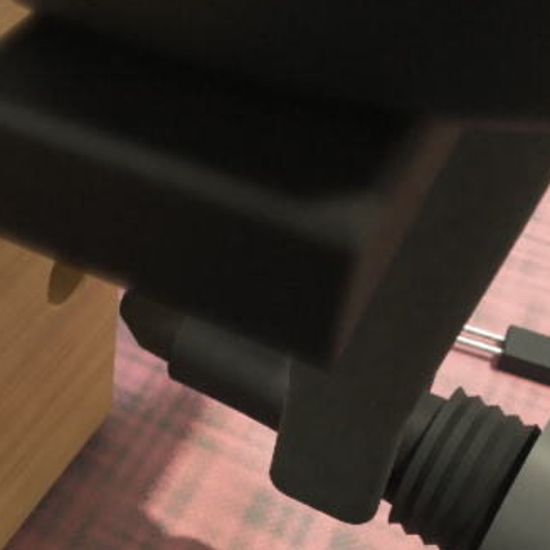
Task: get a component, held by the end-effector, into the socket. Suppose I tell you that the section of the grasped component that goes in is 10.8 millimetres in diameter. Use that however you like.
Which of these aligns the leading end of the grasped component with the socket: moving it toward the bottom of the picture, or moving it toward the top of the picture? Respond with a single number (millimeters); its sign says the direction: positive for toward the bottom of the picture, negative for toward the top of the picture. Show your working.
Tip at (132, 297), socket at (73, 266)
Gap along the axis ≈ 9.6 mm
Pushed straight in, it lands at (72, 270)
Its miss has a component of 4.0 px toward the bottom of the picture
Scale that way ≈ 7.13 px/mm
Offset = 4.0 / 7.13 = 0.6 mm
Answer: -0.6
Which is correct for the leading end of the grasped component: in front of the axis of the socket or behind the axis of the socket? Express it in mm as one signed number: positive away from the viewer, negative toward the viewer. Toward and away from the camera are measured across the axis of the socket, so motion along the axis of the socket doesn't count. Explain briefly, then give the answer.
Tip at (132, 297), socket at (73, 266)
Gap along the axis ≈ 9.6 mm
Pushed straight in, it lands at (72, 270)
Its miss has a component of 0.9 px away from the viewer
Scale that way ≈ 2.73 px/mm
Offset = 0.9 / 2.73 = 0.3 mm
Answer: +0.3
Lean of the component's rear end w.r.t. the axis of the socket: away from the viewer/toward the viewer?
Toward
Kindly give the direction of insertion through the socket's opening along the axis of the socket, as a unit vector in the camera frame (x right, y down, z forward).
[-0.82, -0.35, 0.46]
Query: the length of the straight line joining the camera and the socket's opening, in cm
14.8 cm
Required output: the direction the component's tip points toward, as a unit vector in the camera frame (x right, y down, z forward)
[-0.76, -0.40, 0.51]
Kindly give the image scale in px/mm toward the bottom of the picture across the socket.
7.1
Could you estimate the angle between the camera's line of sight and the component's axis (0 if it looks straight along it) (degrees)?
68
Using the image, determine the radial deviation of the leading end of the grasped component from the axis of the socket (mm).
0.7
